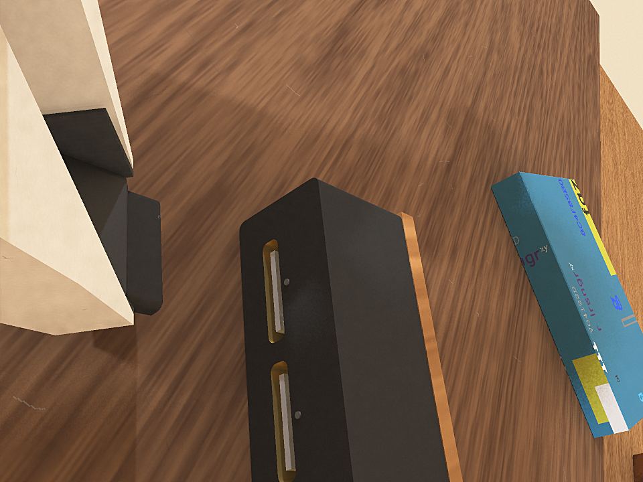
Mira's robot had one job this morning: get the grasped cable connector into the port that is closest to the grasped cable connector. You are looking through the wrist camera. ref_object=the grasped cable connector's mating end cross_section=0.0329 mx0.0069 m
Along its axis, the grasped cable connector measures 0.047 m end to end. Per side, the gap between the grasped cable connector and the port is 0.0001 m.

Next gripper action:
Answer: Roll the grasped cable connector 3° clockwise, as seen from its rear end. Then slide it straight in.
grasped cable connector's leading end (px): (154, 256)
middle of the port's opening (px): (273, 289)
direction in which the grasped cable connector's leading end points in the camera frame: [0.70, 0.26, 0.67]
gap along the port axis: 41.3 mm
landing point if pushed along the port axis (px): (273, 289)
